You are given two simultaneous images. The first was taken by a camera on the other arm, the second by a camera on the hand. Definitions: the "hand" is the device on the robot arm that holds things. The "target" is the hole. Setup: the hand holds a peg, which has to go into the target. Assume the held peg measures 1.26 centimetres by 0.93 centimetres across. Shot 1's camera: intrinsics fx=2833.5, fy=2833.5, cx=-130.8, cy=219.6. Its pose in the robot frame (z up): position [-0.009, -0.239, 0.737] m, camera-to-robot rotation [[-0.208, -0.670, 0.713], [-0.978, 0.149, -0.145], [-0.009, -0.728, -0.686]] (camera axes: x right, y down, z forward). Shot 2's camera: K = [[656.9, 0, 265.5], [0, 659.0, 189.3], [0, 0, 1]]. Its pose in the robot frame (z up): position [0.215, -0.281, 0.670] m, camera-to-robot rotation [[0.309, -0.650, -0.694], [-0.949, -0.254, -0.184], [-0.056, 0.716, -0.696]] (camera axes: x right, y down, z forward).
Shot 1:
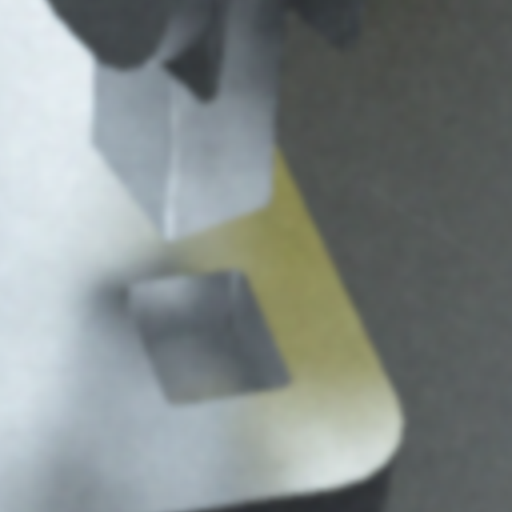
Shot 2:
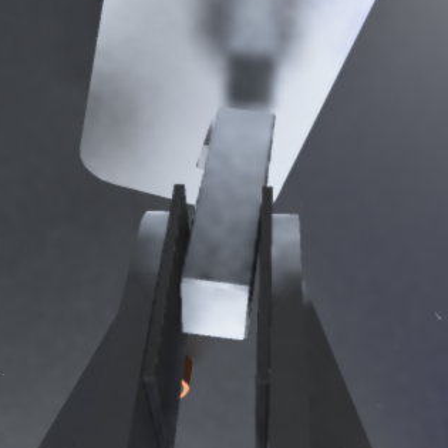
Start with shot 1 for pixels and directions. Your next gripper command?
Tilt the peg's back end 2° away from the camera, pivoting on its tip. Turn it 13° clockwise, as seen from its back end. Shift the peg 3.3 mm right and 9.8 mm toward the camera. Then slide it straight in.
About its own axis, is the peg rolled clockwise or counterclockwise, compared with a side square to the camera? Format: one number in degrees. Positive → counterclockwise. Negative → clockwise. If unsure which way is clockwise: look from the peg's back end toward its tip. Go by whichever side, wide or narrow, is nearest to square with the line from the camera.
32
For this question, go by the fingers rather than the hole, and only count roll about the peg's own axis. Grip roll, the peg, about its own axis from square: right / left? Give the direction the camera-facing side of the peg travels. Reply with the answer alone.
Left
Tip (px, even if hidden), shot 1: [178, 175]
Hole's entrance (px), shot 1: [206, 335]
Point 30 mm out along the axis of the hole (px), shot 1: [237, 33]
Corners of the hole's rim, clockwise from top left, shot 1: [119, 286], [242, 266], [296, 387], [167, 408]
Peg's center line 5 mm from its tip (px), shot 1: [181, 128]
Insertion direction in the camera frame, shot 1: [0.01, 0.73, 0.69]
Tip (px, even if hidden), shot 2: [245, 137]
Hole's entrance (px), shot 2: [229, 150]
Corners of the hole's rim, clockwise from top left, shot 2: [212, 116], [267, 132], [245, 181], [194, 167]
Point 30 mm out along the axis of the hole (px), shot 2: [211, 284]
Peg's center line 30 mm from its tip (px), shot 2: [218, 289]
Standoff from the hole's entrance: 7.3 mm
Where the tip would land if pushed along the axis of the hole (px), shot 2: [248, 109]
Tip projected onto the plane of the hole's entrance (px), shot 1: [172, 243]
